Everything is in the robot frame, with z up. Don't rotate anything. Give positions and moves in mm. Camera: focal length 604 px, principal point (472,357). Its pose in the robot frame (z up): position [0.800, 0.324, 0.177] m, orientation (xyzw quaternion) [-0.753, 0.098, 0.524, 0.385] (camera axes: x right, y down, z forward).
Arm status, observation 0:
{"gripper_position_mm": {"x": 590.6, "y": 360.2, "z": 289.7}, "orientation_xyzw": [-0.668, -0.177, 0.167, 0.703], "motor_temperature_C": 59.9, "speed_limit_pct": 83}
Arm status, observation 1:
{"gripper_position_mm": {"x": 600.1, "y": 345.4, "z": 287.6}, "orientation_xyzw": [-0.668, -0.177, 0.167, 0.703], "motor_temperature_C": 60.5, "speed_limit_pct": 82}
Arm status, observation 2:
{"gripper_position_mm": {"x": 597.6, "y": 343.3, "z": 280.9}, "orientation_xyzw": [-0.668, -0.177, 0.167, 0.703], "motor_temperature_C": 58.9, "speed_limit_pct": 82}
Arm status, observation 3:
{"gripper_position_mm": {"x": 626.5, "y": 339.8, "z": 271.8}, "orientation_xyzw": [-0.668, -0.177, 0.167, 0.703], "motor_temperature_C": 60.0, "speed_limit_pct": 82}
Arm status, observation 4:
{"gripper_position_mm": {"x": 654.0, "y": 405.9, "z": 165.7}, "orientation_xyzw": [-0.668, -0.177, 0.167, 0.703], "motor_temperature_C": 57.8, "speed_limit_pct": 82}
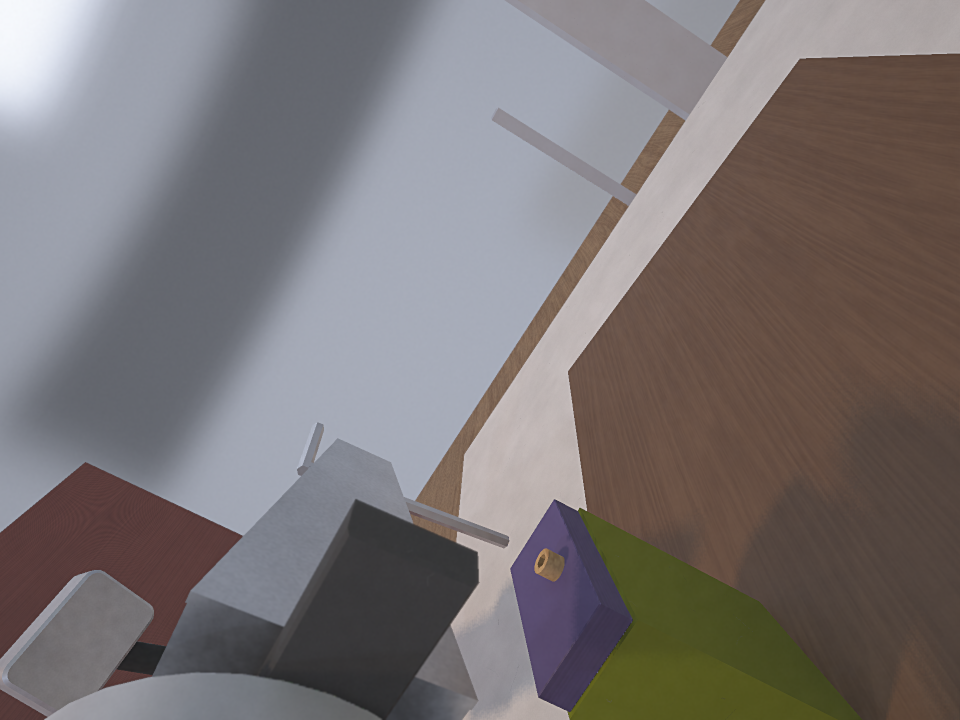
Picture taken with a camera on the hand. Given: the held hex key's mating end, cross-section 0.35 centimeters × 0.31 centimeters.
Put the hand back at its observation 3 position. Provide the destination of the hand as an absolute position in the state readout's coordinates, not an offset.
{"x": 626.5, "y": 339.8, "z": 271.8}
